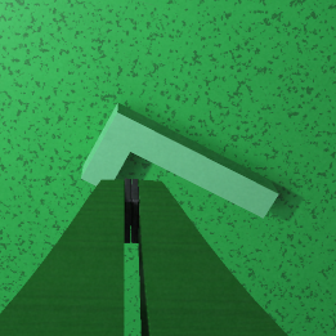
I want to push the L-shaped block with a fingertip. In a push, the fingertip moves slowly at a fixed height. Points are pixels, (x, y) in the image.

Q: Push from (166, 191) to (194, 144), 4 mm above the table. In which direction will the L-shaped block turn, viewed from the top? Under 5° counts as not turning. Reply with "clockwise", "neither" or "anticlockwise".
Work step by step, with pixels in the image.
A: In the image, it goes mostly up.
The center of mass is at (172, 159). Projected to the push's height, it's at (171, 155).
The push's line passes right of the center of mass.
Pushing up, right of the center of mass, turns it counterclockwise.
Answer: anticlockwise
